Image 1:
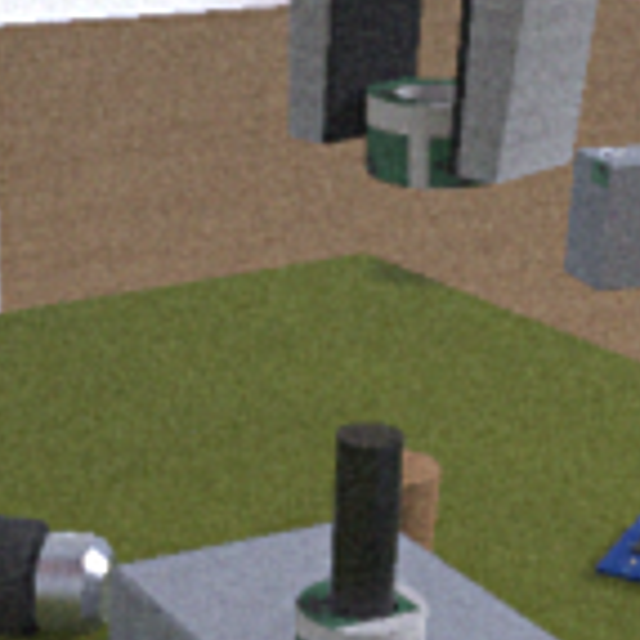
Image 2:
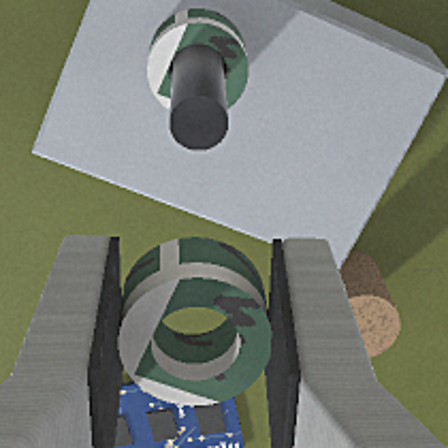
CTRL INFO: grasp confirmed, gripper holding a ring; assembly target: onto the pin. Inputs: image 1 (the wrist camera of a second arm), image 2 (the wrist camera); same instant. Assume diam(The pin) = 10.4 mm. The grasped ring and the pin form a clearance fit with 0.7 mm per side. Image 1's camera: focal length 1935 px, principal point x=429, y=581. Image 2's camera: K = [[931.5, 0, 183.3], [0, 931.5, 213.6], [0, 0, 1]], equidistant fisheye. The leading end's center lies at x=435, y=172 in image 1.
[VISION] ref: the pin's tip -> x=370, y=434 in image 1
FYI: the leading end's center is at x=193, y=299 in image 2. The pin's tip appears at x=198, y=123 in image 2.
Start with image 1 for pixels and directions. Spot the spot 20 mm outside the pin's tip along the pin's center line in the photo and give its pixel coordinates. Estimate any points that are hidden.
x=377, y=306
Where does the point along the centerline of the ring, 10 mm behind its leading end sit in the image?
x=437, y=104
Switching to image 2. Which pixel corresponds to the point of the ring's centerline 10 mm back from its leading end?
x=195, y=337
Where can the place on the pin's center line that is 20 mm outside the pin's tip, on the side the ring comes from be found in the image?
x=199, y=171
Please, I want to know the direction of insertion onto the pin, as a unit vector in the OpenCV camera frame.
[0.01, -0.46, 0.89]
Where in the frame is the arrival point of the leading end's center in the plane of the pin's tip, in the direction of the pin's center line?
x=193, y=185
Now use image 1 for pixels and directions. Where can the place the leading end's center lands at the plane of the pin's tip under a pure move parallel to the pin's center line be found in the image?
x=420, y=415
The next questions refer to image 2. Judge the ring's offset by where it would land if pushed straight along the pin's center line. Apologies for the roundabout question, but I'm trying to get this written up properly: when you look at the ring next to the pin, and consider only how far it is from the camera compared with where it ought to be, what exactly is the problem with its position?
It's too far from the camera
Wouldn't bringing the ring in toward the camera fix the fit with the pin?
Yes
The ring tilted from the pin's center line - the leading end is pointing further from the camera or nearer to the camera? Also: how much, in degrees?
Further, 2 deg
